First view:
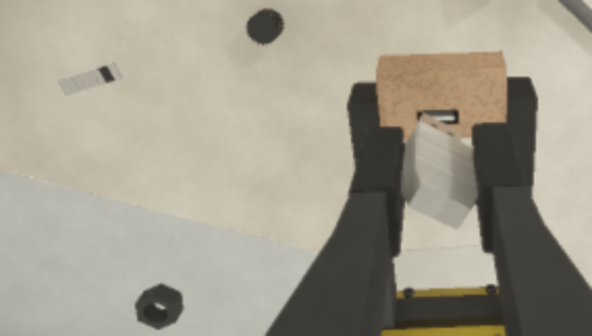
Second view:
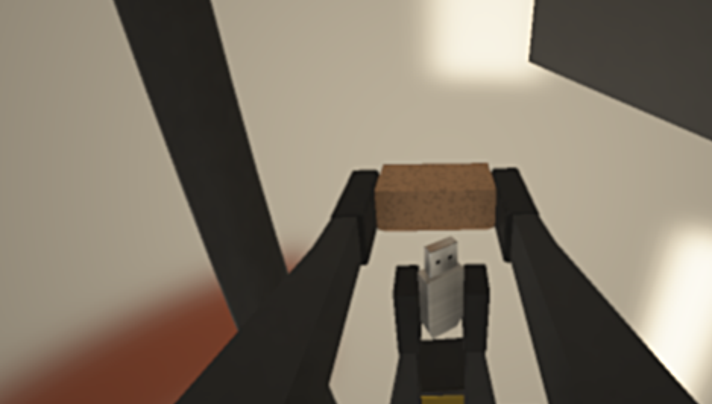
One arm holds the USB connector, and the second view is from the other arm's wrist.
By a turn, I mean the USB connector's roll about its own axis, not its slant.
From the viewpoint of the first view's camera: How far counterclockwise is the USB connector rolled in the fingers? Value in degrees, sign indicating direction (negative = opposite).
-31
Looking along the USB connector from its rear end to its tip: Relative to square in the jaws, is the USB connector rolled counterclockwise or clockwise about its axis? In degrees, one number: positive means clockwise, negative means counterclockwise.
31
